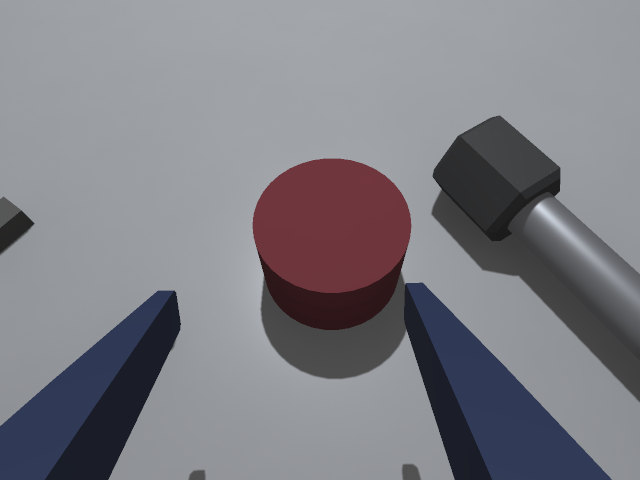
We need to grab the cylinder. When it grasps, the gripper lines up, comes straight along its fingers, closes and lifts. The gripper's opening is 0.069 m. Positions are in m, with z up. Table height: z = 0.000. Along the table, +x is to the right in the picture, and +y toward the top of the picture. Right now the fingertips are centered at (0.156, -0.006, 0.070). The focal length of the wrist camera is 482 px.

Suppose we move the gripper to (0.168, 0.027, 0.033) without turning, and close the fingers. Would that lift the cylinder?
Yes

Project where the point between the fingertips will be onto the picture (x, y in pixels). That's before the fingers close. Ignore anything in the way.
(329, 262)

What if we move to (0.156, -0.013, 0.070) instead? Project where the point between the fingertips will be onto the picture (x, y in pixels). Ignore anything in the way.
(290, 325)

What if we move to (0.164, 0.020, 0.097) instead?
(316, 181)

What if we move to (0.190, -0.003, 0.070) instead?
(402, 293)

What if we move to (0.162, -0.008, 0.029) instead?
(316, 348)

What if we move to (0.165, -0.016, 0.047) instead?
(322, 358)

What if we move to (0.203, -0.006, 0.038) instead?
(428, 337)

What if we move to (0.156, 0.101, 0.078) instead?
(297, 47)

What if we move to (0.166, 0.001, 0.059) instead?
(324, 297)
